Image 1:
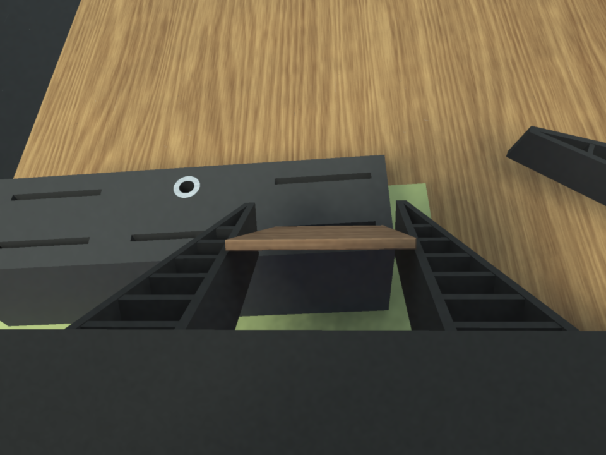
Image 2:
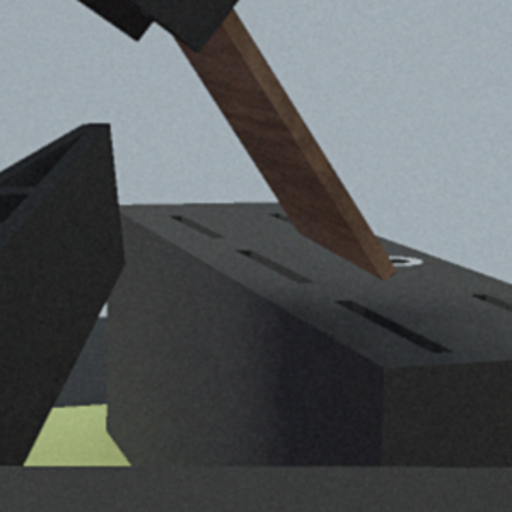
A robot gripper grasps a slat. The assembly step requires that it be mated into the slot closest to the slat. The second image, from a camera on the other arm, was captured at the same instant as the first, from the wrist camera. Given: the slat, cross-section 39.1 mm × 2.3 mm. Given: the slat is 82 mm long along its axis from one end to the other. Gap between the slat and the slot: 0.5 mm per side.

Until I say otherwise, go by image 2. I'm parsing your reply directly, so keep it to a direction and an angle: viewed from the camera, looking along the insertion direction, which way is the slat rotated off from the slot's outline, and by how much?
clockwise 2°
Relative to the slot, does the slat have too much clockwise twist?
Yes.
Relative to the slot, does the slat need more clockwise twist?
No.
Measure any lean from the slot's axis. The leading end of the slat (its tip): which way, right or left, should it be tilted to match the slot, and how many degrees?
Left, 32°
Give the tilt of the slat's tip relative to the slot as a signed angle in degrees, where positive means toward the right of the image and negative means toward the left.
+32°
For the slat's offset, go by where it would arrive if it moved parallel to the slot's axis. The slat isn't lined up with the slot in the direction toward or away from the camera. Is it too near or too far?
Too near
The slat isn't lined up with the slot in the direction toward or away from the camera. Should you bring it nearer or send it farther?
Farther
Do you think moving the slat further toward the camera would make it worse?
Yes
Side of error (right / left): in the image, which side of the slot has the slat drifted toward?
Left
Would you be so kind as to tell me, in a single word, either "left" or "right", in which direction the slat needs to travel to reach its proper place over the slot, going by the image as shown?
right
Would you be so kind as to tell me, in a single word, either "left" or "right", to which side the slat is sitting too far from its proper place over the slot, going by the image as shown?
left
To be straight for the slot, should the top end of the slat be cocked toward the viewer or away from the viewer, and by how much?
Away from the viewer, 14°
